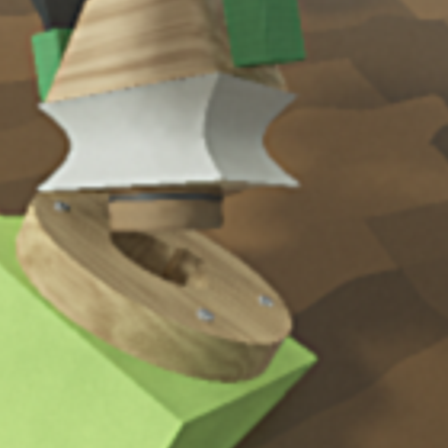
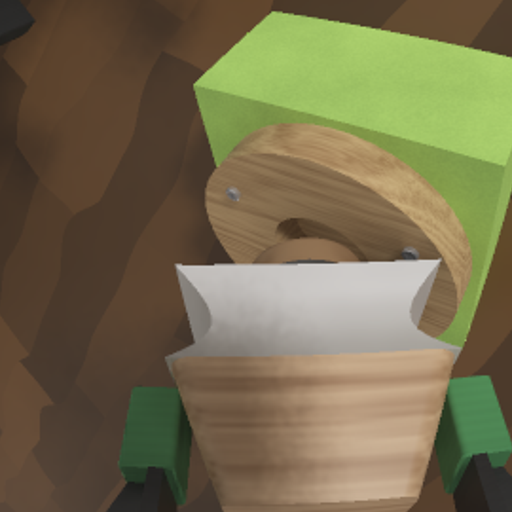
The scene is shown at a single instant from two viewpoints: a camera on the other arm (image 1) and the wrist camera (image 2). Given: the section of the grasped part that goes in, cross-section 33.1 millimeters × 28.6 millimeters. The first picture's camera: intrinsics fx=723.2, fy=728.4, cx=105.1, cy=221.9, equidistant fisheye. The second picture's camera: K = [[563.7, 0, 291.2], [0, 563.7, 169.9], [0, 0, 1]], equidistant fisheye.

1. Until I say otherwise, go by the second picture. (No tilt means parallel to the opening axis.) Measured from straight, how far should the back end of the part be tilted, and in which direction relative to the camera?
14°, away from the camera
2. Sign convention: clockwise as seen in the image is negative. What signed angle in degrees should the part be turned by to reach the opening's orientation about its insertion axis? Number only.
8
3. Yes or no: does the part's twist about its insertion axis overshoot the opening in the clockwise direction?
Yes
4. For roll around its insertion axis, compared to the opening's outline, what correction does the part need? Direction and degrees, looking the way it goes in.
Counterclockwise 8°
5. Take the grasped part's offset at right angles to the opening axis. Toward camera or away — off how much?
3.6 mm toward the camera.
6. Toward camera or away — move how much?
3.6 mm away from the camera.
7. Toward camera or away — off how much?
3.6 mm toward the camera.
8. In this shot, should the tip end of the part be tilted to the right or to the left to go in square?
It should be tilted to the right.
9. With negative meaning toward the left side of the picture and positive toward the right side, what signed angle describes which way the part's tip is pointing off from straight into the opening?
-28°
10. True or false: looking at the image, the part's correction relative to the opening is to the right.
True
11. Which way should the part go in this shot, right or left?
It should go right.
